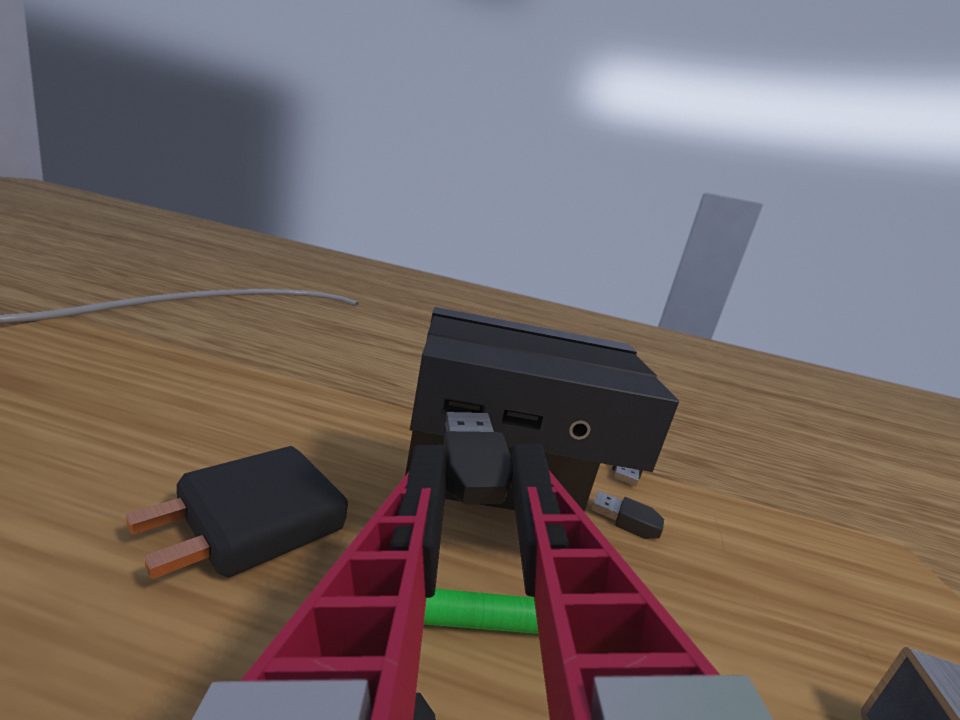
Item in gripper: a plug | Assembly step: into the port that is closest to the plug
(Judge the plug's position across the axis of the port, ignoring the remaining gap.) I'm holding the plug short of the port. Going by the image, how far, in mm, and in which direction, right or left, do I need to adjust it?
1 mm, left

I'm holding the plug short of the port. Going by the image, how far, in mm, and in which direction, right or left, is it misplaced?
1 mm, right

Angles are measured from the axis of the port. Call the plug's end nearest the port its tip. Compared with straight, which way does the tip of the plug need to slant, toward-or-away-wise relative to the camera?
Away from the camera

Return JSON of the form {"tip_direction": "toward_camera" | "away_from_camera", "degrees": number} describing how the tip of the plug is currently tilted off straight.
{"tip_direction": "toward_camera", "degrees": 6}

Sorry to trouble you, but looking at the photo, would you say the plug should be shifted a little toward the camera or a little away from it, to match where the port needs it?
away

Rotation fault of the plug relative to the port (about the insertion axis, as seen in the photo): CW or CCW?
CCW

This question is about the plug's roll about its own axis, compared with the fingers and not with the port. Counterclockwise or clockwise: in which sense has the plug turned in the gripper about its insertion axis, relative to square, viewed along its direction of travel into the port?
Clockwise

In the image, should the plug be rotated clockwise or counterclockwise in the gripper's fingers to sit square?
counterclockwise

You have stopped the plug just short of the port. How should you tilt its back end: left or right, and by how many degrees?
Left, 9°

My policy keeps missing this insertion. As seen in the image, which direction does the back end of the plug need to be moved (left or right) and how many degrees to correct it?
Left, 9 degrees
